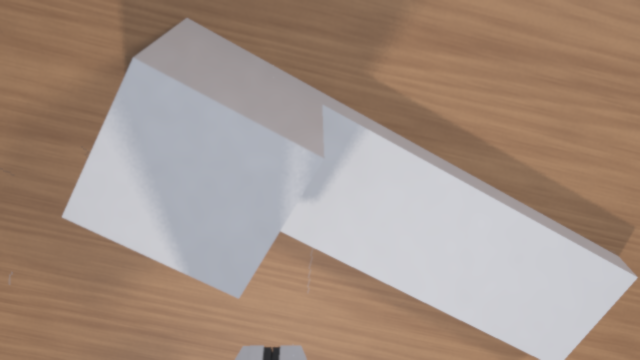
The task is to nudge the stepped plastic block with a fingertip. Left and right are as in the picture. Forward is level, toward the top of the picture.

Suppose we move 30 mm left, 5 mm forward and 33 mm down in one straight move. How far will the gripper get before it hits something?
All the way
